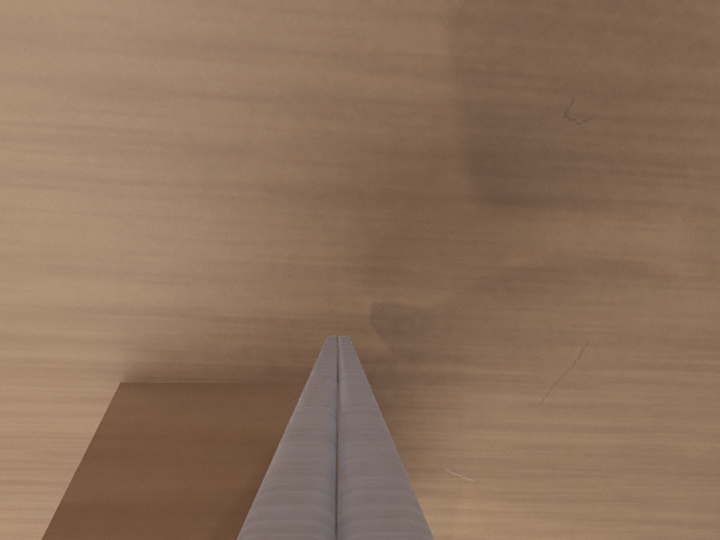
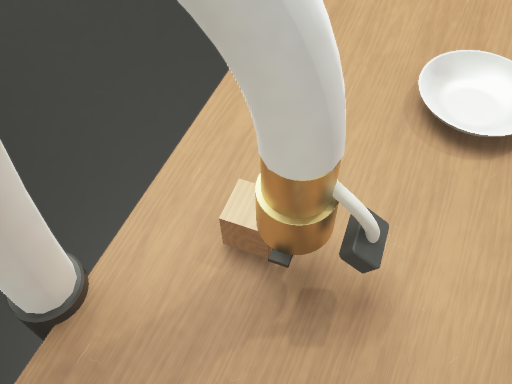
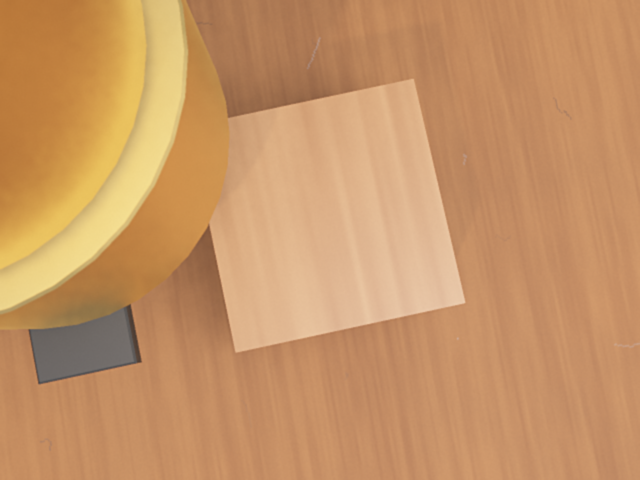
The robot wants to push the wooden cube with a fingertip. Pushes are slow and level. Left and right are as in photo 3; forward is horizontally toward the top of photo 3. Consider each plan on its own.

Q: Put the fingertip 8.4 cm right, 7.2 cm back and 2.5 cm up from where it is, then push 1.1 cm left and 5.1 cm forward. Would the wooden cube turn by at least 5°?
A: Yes.

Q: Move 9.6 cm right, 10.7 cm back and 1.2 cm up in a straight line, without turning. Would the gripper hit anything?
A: Yes.

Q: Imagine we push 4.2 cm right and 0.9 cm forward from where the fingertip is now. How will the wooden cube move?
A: It slides, and turns clockwise by about 20° (seen from above).

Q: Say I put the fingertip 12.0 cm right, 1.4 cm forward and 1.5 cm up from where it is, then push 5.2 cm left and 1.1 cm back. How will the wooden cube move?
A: It slides, and turns counterclockwise by about 15° (seen from above).

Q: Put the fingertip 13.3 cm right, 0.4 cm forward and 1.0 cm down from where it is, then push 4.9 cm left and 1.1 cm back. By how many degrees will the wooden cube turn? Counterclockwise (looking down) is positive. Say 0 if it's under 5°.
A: 0

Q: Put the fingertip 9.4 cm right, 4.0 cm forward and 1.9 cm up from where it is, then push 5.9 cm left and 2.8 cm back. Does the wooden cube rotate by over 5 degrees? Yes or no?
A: Yes
